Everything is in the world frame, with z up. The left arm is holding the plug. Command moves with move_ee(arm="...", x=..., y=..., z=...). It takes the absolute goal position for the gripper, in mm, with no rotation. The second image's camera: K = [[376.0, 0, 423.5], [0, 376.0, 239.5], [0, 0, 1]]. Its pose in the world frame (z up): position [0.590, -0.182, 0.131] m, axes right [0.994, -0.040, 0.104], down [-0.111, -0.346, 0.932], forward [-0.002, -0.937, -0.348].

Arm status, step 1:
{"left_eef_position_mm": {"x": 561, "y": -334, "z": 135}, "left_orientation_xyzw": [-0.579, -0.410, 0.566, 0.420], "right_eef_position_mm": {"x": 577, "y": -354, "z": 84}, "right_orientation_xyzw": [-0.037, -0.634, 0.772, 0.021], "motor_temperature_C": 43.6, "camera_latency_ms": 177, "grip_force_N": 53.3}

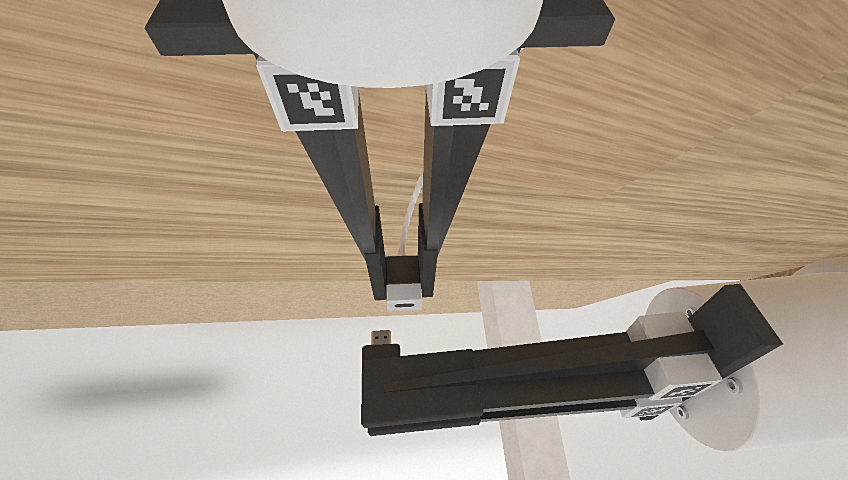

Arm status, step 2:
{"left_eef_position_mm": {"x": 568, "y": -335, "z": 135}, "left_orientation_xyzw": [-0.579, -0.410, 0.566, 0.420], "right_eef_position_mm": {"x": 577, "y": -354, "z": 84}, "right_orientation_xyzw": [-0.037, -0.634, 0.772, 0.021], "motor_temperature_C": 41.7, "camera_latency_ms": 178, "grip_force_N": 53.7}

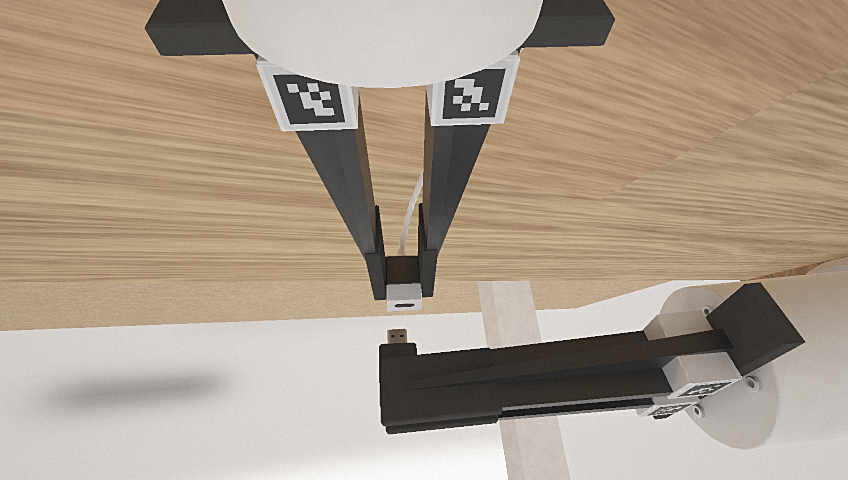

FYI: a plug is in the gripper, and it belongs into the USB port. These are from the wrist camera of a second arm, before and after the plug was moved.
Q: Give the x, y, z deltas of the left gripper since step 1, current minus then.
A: {"x": 7, "y": -1, "z": 0}
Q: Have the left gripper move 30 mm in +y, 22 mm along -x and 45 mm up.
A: move_ee(arm="left", x=546, y=-305, z=180)
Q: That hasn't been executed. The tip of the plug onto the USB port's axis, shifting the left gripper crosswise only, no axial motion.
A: move_ee(arm="left", x=572, y=-335, z=135)
